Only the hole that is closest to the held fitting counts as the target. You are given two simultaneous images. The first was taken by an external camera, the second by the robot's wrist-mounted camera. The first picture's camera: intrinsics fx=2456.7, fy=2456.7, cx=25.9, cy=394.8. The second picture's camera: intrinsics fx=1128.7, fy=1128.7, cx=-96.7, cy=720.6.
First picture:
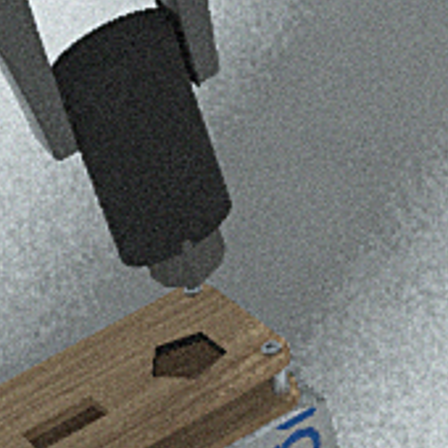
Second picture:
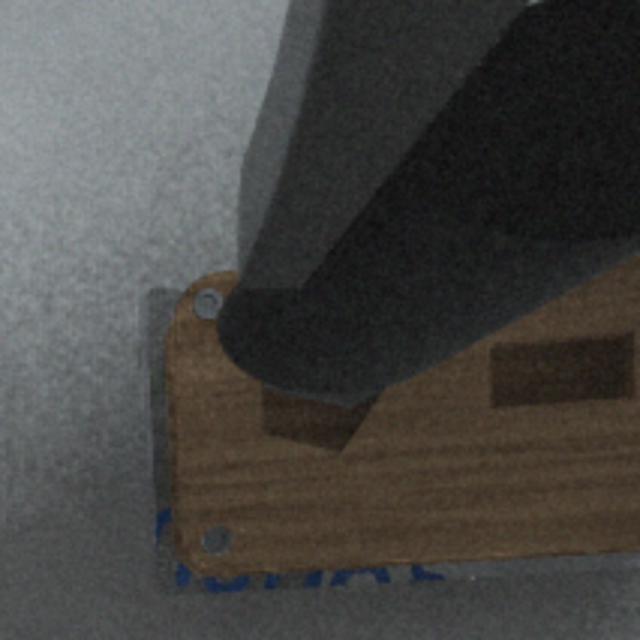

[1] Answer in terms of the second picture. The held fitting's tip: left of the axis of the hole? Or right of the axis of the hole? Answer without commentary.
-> left
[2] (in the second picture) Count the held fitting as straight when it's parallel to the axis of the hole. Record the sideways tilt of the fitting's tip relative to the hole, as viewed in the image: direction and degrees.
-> Left, 5°
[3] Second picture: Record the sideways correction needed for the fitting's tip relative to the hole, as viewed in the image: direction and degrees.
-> Right, 5°
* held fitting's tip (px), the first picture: (190,269)
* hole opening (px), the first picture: (186,356)
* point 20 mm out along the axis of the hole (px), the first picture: (170,296)
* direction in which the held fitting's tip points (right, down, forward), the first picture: [0.32, 0.74, 0.60]
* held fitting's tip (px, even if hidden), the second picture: (311,344)
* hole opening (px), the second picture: (317,389)
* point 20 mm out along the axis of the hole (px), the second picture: (349,360)
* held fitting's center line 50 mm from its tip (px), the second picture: (471,216)
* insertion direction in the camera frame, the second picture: [0.12, -0.07, 0.99]
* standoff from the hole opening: 25.8 mm
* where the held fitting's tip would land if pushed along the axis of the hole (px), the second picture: (275,384)
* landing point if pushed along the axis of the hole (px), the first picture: (210,347)
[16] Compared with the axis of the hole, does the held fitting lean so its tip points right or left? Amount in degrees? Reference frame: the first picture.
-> right, 5°
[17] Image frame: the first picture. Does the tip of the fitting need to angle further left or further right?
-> Further left
